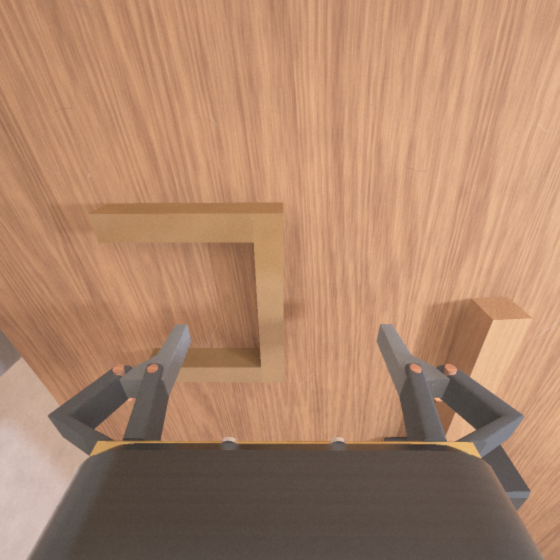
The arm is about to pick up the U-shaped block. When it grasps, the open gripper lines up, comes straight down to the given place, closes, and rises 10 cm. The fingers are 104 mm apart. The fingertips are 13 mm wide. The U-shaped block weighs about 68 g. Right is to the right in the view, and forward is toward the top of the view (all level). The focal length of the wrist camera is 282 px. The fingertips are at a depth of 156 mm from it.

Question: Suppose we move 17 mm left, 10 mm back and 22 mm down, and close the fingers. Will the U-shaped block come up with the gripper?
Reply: Yes

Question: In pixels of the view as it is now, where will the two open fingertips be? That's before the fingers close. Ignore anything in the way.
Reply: (175, 322) and (338, 321)
